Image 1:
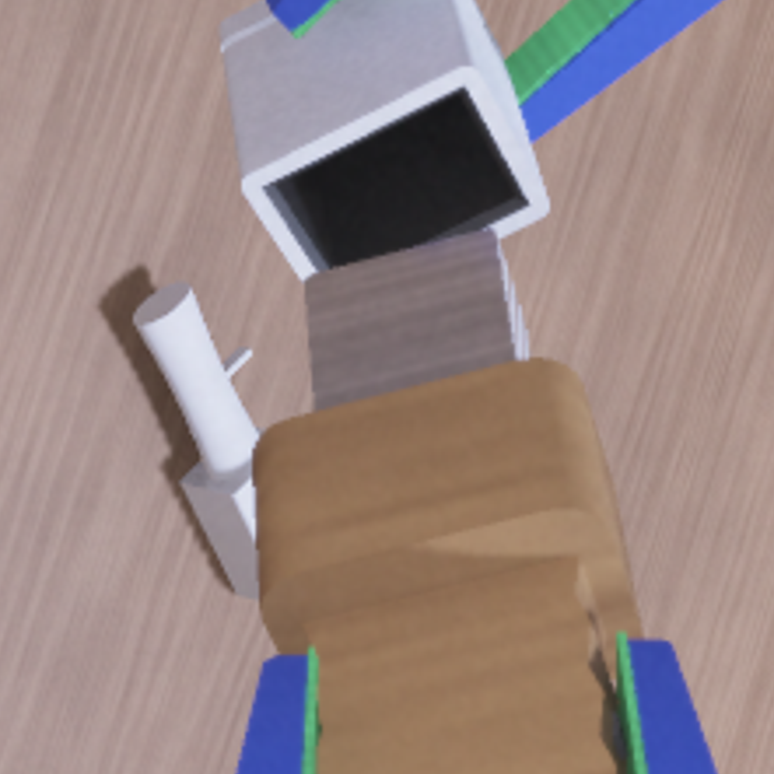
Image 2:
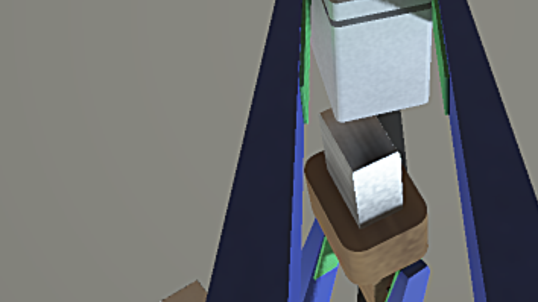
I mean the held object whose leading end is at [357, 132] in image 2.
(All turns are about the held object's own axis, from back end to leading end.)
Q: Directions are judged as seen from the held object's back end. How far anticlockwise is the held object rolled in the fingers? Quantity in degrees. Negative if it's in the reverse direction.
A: 13

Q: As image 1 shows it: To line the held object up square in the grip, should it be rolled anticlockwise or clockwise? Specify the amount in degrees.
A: 13° clockwise
